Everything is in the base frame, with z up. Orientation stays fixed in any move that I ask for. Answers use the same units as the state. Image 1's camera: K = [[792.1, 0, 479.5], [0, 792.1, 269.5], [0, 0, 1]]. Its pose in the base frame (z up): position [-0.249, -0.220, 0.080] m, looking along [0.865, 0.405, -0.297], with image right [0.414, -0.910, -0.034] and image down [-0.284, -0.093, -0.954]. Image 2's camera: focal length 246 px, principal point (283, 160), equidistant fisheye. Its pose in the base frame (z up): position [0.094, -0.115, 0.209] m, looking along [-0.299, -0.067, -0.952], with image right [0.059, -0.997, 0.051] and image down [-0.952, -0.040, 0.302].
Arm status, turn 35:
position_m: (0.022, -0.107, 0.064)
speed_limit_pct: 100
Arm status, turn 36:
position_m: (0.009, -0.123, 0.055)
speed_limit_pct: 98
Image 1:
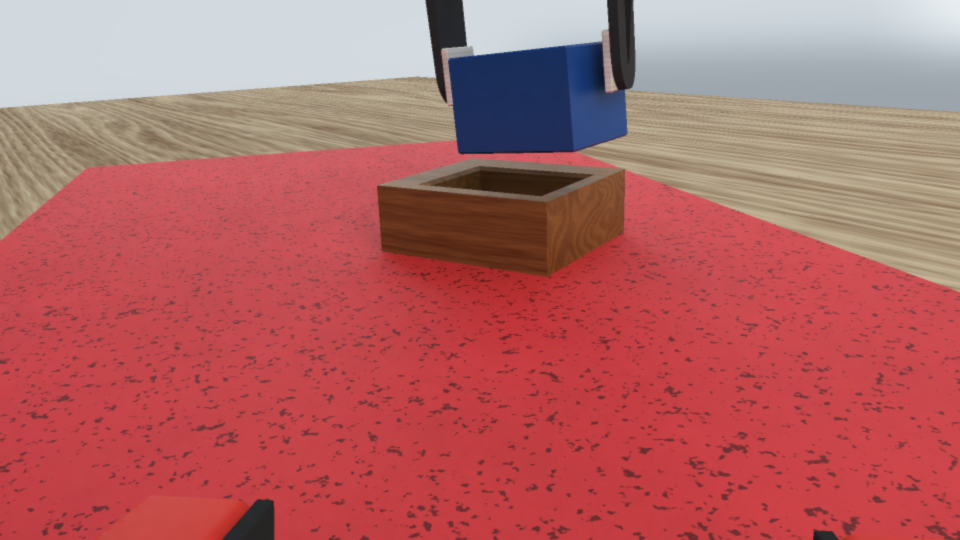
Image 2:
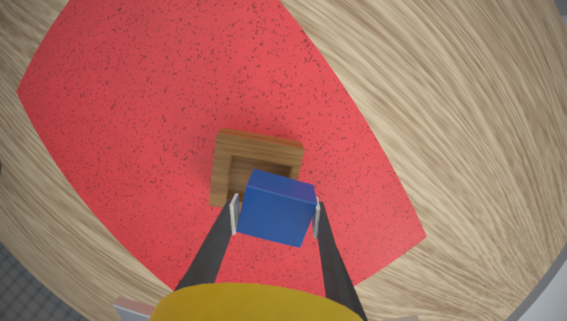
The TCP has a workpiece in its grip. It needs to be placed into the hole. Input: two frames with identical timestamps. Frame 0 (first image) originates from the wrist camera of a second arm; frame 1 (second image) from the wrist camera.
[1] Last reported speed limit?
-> 98%
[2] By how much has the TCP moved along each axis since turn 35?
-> (-0.013, -0.016, -0.009)
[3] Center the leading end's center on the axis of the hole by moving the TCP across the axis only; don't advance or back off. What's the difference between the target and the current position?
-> (0.005, 0.016, 0.000)
